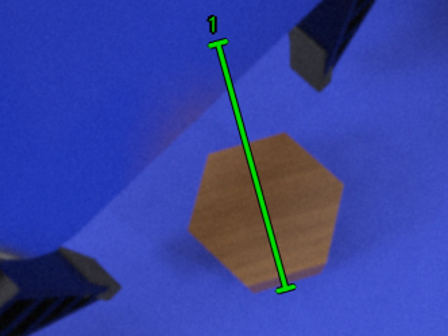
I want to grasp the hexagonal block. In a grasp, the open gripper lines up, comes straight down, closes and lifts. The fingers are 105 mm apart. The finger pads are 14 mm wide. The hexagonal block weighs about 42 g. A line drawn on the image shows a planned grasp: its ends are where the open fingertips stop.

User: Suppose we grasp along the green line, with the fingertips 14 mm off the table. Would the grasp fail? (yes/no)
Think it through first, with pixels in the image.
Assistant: Open fingertips: (218, 43) and (285, 288)
Way in: clear.
The fingers overlap it by 18 mm from their tips.
Width at the pads: 48 mm
Once gripped, the pads press on it head-on.
Weight: about 42 g
Center of mass: (268, 217), 1 mm horizontally from the middle of where it's gripped
The pads can hold that.
Answer: no
